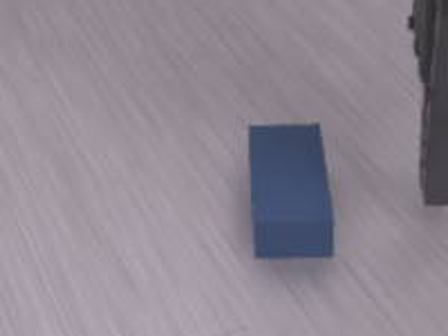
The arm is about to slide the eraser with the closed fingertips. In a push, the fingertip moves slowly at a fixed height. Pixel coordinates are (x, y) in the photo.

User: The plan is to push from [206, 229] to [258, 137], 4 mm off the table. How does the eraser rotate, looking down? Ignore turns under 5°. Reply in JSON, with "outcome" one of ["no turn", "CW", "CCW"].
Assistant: {"outcome": "CW"}
